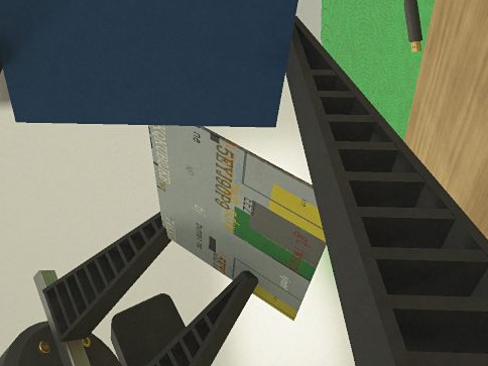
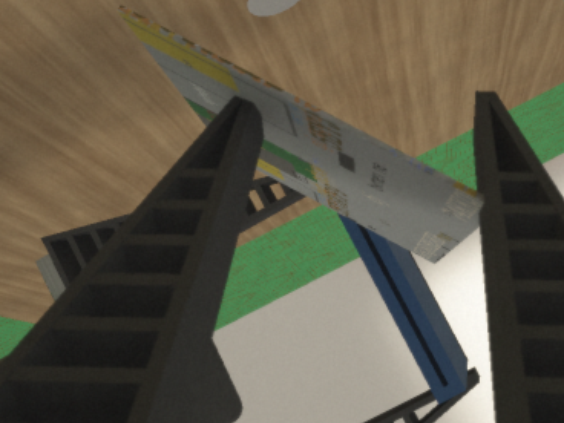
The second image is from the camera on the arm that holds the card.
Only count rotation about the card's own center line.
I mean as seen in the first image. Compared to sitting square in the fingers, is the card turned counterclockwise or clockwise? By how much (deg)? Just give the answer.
26.9° counterclockwise

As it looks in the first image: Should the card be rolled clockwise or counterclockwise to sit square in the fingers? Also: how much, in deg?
26.9° clockwise

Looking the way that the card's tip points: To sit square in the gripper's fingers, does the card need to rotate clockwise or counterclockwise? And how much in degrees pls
26.9° counterclockwise
